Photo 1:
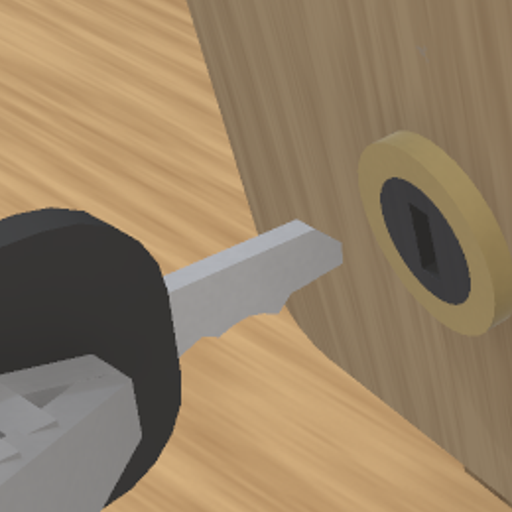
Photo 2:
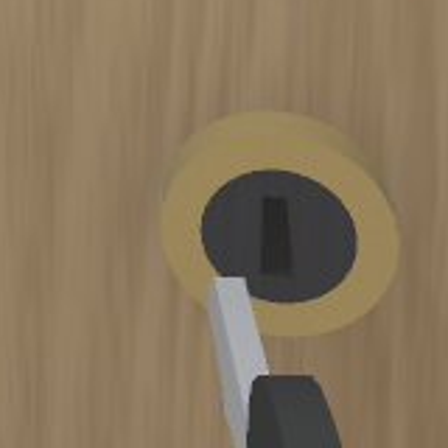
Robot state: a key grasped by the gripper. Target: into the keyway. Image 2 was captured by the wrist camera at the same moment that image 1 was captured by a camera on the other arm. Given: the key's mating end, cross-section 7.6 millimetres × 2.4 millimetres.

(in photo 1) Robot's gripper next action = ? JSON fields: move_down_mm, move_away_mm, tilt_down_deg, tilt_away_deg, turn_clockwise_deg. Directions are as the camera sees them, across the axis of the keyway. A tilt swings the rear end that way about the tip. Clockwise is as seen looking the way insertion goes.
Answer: {"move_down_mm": 3.6, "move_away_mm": -3.6, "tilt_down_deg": 2, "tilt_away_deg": 13, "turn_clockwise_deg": 0}
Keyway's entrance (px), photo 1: (425, 242)
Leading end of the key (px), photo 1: (333, 248)
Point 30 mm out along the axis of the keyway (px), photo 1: (145, 394)
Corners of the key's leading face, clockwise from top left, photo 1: (323, 233), (341, 242), (342, 263), (325, 253)
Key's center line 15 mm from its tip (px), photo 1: (203, 307)
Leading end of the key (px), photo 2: (222, 297)
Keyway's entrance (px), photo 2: (278, 236)
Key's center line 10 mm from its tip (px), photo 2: (245, 394)
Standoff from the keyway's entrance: 7 mm
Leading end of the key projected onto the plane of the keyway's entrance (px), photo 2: (220, 227)
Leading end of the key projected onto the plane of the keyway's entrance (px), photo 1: (392, 217)
